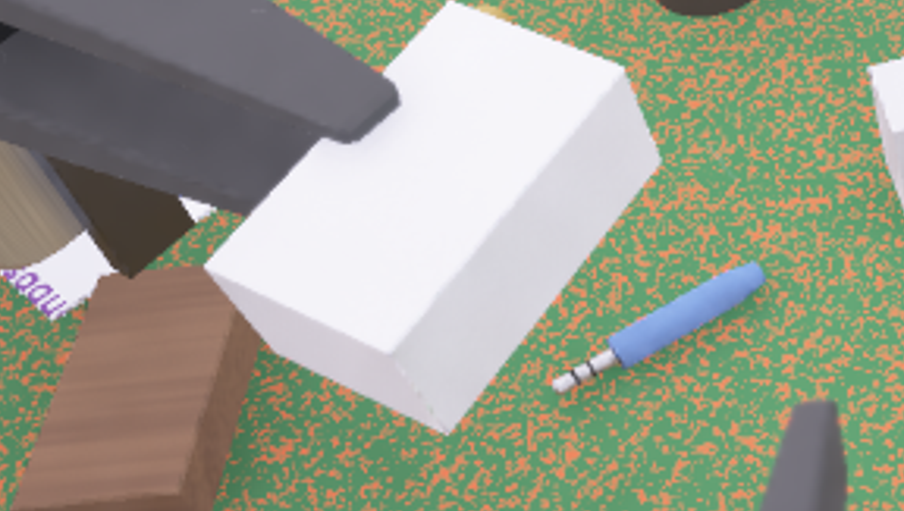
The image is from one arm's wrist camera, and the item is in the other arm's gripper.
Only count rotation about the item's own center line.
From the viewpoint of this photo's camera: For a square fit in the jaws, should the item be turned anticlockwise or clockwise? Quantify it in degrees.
6° clockwise
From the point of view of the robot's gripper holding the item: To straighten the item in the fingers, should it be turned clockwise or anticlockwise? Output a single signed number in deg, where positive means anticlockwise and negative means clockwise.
+6
